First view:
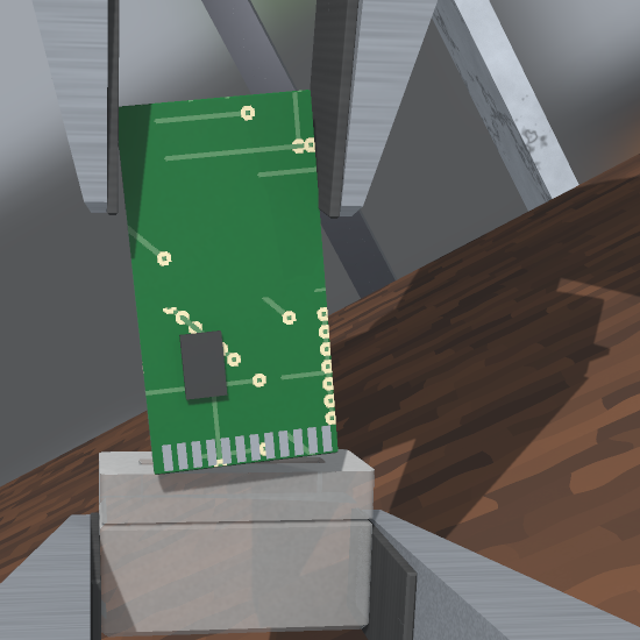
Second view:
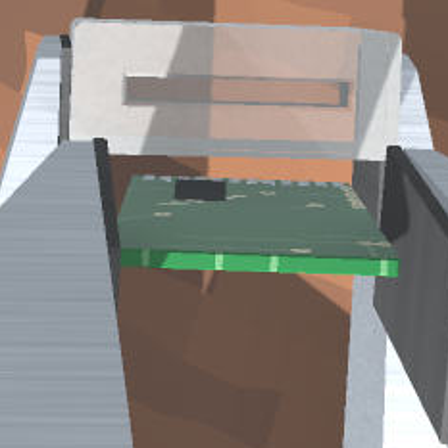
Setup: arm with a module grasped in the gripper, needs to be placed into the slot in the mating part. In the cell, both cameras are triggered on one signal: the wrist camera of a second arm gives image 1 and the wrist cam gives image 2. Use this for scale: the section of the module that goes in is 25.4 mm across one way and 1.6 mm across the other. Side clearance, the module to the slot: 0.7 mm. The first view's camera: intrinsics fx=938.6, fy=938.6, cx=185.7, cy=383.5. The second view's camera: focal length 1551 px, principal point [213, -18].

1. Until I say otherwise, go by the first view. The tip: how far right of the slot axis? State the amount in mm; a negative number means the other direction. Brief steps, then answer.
Tip at [246, 462], slot at [232, 461]
Gap along the axis ≈ 2.1 mm
Pushed straight in, it lands at [245, 477]
Its miss has a component of 14.2 px right
Scale that way ≈ 7.0 px/mm
Offset = 14.2 / 7.0 = 2.0 mm
=> 2.0
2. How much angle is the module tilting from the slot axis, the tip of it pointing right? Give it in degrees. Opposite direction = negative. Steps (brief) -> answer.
Tip at [246, 462]
30 mm back along its center line: [225, 242]
If it were straight, that would be at [250, 241]
The difference has a component of 24.4 px left
At about 7.55 px/mm, that's 24.4 / 7.55 = 3.2 mm
Its back end leans asin(3.2 / 30) = 6° that way, so its tip points right
=> 6
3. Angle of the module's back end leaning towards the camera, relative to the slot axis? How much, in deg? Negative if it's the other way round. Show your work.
If it were straight, the module would be seen about 78° from end-on
It's seen about 76° from end-on
Its back end leans 78 - 76 = 2° closer to the camera, so its tip points farther from the camera
=> 2
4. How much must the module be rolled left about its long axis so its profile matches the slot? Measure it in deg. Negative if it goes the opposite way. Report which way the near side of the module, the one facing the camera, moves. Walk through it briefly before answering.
Across its tip, its midline runs from [154, 474] to [336, 451]
Matched to the slot, that would run from [154, 474] to [336, 451]
So it's rolled about 0°
=> 0
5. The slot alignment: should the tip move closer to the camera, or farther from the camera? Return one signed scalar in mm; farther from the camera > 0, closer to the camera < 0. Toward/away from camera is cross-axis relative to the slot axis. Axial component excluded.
10.7
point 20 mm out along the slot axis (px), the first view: [234, 326]
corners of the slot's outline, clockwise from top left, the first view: [141, 459], [318, 457], [322, 462], [142, 464]
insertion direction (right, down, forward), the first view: [-0.01, 0.99, 0.13]
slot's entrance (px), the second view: [238, 92]
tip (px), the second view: [240, 185]
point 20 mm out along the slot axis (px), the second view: [263, 105]
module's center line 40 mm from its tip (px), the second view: [250, 245]
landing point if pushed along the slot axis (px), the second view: [237, 182]
